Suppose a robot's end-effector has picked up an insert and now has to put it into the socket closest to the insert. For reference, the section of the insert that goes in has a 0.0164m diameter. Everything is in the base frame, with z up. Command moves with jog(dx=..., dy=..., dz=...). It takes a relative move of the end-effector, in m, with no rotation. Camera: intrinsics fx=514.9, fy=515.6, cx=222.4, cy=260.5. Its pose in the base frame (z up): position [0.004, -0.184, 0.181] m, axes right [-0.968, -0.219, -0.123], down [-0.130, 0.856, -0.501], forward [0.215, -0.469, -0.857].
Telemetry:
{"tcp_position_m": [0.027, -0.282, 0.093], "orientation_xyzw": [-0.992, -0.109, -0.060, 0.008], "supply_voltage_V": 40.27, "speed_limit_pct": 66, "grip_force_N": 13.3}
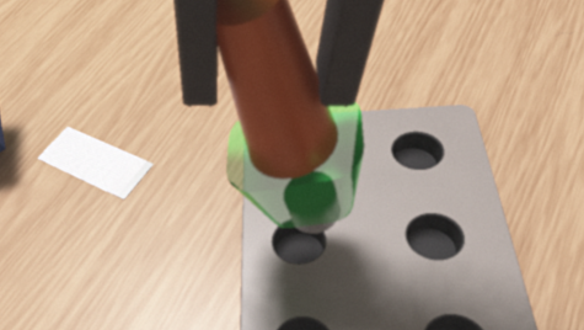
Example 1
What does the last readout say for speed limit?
66%
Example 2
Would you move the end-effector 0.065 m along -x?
jog(dx=-0.065, dy=0.000, dz=0.000)
